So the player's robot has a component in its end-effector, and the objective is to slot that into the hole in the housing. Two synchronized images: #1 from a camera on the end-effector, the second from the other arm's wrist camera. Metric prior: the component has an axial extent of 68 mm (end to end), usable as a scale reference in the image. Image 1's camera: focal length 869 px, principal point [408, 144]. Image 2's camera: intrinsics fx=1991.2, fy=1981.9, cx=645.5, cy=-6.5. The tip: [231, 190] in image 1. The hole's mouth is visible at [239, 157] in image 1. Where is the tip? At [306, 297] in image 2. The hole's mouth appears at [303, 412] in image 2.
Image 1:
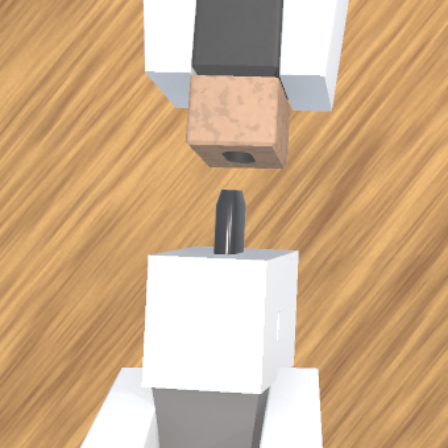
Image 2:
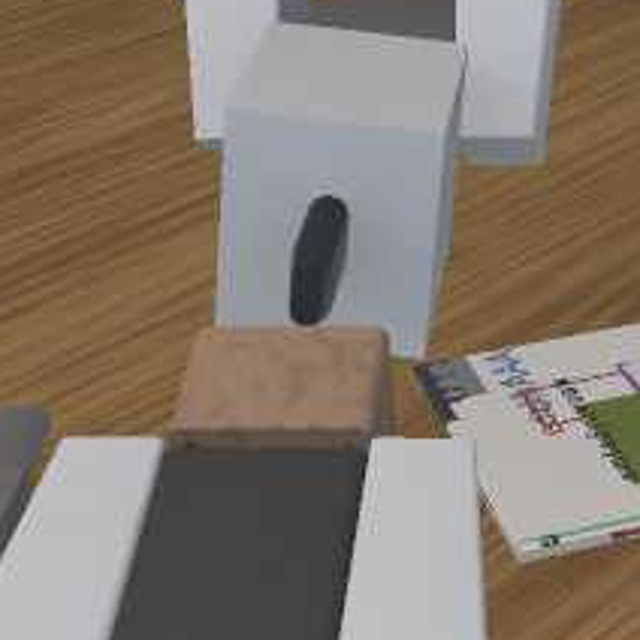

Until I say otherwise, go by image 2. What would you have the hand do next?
Tilt the component's rear end 3° to the left and 10° nearer to the camera, pivoting on its tip. Twist it 7° clockwise, as seen from its rear end. Shift the component 0.0012 m to the right and 0.0042 m further from the camera. Then guide it straight in.
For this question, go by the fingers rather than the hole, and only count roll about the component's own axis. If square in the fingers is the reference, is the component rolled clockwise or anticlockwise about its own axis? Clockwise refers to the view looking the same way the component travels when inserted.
Anticlockwise
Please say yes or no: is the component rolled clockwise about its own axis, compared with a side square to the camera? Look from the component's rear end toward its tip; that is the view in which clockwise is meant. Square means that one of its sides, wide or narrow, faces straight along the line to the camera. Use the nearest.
Yes
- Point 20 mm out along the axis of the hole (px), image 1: [228, 322]
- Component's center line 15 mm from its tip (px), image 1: [225, 318]
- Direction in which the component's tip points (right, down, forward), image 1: [0.04, -1.00, 0.05]
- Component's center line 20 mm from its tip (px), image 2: [357, 148]
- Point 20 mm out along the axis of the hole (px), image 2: [347, 198]
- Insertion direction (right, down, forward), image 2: [0.00, 0.52, -0.85]
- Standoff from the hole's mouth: 0.0049 m
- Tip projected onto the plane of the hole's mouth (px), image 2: [293, 354]
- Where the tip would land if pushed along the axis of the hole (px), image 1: [234, 149]
